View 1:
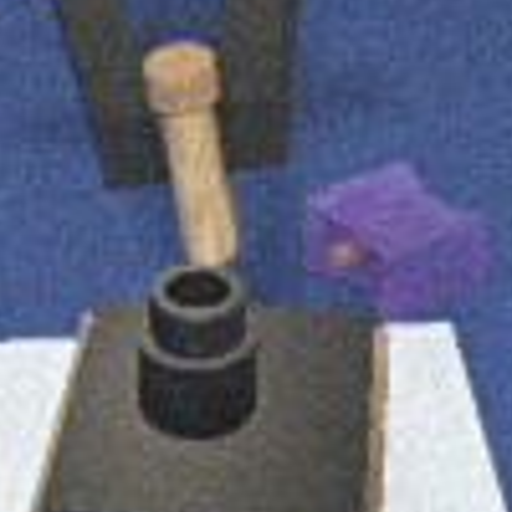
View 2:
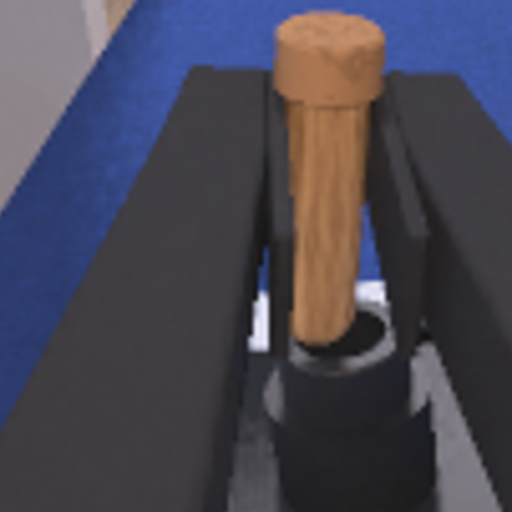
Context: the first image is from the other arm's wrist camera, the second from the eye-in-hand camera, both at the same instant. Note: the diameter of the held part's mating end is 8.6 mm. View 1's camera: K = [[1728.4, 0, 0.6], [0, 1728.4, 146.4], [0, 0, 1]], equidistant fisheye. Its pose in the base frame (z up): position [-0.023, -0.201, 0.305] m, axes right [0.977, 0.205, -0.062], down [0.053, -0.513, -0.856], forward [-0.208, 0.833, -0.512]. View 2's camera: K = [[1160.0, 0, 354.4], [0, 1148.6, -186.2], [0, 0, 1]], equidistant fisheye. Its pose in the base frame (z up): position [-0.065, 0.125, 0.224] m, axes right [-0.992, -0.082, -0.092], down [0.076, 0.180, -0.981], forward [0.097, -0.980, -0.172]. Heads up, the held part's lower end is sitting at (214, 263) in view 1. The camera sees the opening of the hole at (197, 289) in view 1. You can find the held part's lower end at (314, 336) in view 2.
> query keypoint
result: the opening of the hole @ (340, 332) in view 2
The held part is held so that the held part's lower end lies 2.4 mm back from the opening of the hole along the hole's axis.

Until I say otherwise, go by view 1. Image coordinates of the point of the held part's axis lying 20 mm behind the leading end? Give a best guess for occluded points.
(195, 156)
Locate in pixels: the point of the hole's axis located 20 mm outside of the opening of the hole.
(197, 181)
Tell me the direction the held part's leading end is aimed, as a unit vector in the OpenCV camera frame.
[0.21, 0.85, 0.49]
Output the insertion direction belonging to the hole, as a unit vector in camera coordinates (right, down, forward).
[0.06, 0.86, 0.51]
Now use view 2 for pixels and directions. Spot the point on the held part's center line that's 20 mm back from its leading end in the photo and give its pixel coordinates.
(322, 180)
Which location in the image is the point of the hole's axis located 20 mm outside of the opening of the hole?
(321, 182)
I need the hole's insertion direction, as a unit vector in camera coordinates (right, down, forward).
[0.09, 0.98, 0.17]
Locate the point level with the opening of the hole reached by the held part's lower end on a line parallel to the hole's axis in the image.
(316, 353)
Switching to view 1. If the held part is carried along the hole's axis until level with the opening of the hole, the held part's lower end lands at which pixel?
(214, 275)
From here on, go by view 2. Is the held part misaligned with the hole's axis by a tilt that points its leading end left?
Yes
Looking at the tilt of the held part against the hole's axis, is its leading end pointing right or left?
Left
